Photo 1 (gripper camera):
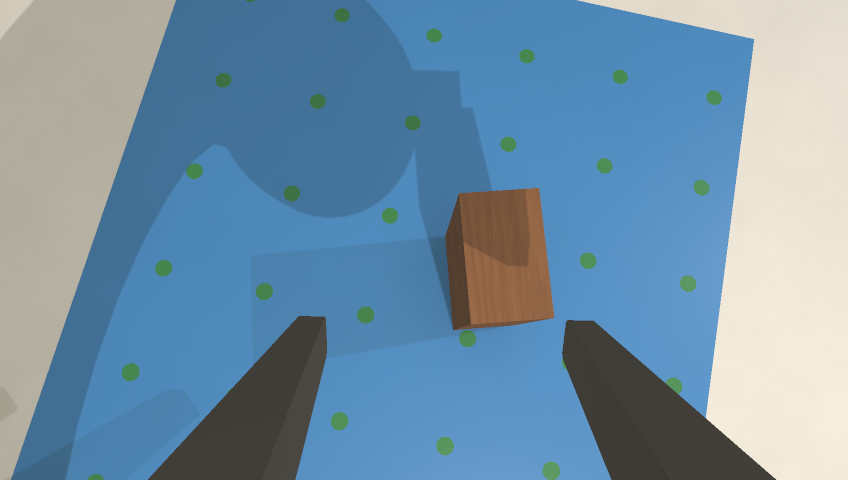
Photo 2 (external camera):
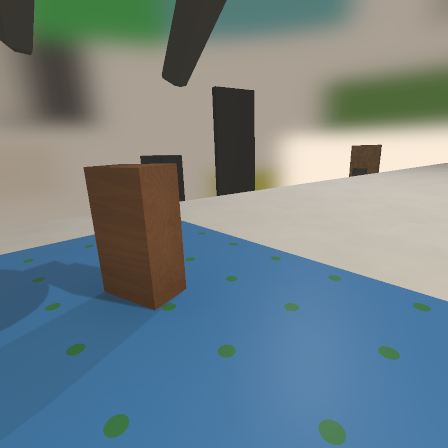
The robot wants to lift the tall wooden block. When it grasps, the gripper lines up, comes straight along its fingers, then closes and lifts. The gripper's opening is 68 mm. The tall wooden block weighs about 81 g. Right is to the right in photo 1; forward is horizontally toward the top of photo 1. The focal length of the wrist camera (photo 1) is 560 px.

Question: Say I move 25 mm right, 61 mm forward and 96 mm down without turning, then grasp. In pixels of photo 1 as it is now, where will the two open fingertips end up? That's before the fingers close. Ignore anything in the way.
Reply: (413, 207) and (556, 209)

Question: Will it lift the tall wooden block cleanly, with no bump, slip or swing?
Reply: Yes.

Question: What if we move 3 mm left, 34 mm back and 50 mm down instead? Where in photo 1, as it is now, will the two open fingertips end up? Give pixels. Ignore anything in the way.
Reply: (334, 433) and (522, 435)

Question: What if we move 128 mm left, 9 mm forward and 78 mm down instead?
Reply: (48, 314) and (211, 316)

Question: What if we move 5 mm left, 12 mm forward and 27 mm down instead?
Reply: (323, 300) and (524, 303)

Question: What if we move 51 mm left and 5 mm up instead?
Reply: (136, 333) and (384, 337)

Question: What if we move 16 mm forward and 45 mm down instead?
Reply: (346, 290) and (529, 293)

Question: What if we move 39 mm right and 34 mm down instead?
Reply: (455, 335) and (650, 338)

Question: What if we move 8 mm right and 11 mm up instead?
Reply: (352, 333) and (605, 337)
